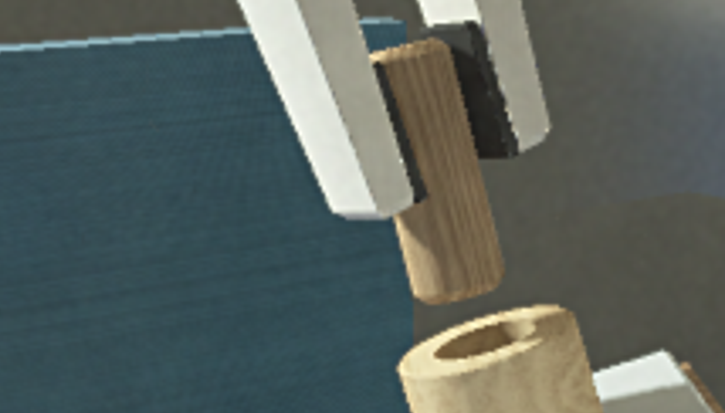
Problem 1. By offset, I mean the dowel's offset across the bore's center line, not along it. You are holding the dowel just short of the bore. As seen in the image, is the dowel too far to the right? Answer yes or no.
No

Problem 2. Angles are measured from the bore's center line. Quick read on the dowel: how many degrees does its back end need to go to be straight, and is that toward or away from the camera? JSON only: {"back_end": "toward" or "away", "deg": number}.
{"back_end": "toward", "deg": 5}

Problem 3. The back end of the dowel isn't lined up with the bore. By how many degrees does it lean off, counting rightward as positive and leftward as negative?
+3°

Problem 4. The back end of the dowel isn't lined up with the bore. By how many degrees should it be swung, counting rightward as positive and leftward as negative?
-3°
